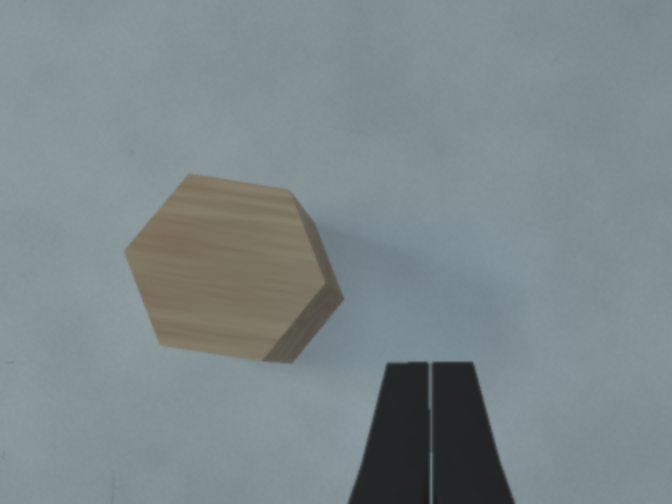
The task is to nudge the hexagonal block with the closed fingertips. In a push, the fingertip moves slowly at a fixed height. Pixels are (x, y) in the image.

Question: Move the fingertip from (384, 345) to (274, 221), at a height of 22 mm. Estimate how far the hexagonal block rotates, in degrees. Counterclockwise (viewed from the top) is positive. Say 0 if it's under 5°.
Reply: 42
